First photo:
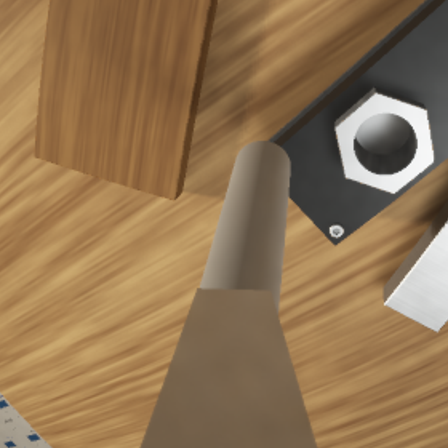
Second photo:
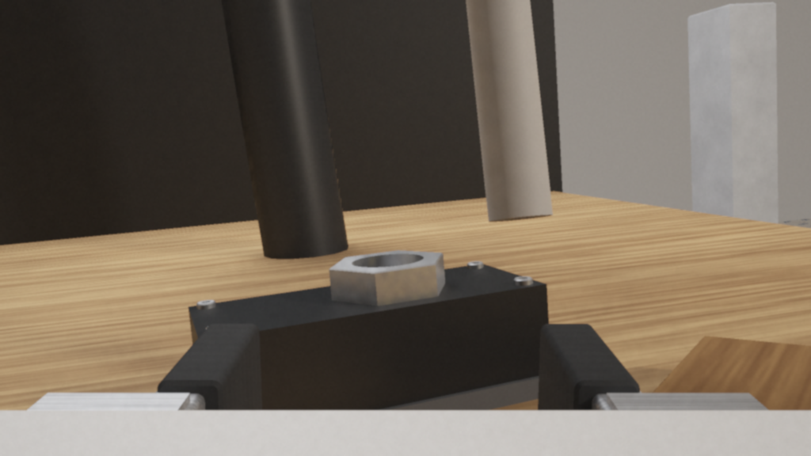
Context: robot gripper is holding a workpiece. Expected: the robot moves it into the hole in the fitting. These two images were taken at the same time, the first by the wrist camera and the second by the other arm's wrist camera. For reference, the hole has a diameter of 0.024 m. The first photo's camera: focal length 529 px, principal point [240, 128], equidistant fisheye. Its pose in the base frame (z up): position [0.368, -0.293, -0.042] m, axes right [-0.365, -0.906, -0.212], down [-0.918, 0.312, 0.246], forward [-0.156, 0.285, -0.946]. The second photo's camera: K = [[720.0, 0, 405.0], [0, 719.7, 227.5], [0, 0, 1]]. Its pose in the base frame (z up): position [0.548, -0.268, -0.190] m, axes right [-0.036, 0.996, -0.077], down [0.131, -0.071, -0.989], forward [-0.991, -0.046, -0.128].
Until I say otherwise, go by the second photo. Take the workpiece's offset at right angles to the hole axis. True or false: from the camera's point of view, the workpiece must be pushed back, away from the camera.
True

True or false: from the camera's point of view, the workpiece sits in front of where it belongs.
True

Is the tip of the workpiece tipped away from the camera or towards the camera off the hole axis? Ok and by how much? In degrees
10° towards

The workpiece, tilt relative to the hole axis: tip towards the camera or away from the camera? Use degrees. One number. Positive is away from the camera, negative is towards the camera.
-10

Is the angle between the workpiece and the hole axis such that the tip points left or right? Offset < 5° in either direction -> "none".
none

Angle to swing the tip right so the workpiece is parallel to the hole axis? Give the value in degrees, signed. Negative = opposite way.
-2

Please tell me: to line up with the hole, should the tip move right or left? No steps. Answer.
left

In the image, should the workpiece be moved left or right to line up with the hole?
Left
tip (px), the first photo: [262, 165]
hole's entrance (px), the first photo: [385, 144]
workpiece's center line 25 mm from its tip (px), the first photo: [256, 202]
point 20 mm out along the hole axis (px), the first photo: [388, 161]
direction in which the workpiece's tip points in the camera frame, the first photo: [0.12, -0.40, 0.91]
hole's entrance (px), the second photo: [387, 260]
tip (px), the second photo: [520, 218]
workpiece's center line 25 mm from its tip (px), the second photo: [512, 139]
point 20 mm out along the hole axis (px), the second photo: [382, 200]
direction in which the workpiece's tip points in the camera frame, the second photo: [0.10, 0.99, -0.05]
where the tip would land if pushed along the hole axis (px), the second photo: [522, 256]
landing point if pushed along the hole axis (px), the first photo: [268, 156]
